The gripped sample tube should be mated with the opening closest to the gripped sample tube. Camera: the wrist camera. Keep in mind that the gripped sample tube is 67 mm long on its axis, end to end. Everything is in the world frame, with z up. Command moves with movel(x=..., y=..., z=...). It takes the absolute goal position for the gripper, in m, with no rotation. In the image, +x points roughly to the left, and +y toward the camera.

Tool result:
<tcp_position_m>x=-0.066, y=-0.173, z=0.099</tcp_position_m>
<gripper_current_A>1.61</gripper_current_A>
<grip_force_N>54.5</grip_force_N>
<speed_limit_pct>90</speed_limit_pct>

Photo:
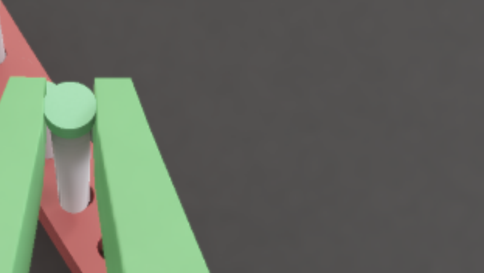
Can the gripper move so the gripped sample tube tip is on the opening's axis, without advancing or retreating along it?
movel(x=-0.067, y=-0.177, z=0.099)
